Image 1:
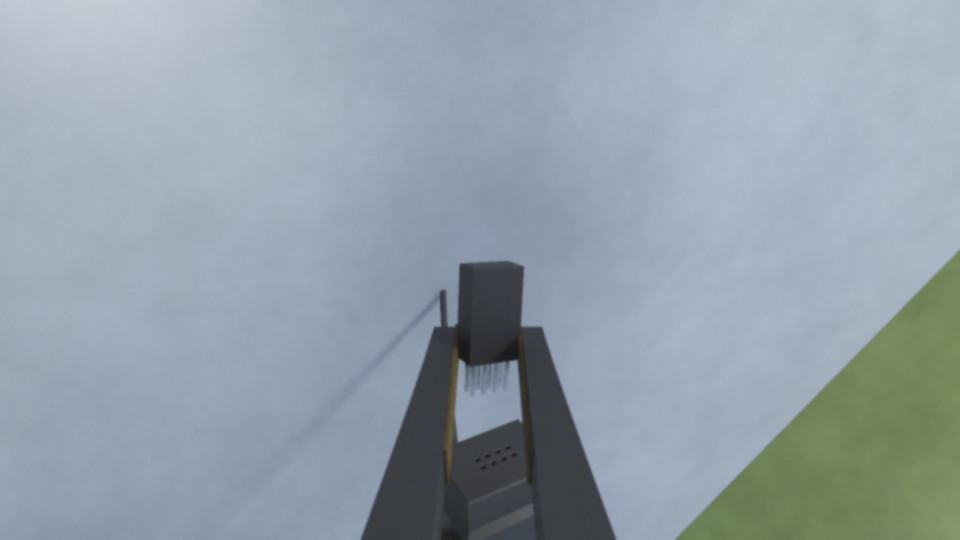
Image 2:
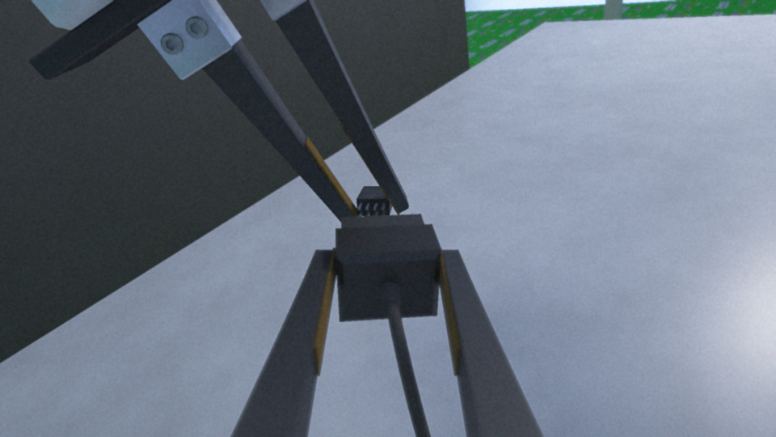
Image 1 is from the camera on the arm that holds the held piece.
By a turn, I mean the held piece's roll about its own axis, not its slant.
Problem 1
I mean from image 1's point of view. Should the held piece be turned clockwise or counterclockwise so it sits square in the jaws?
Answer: clockwise
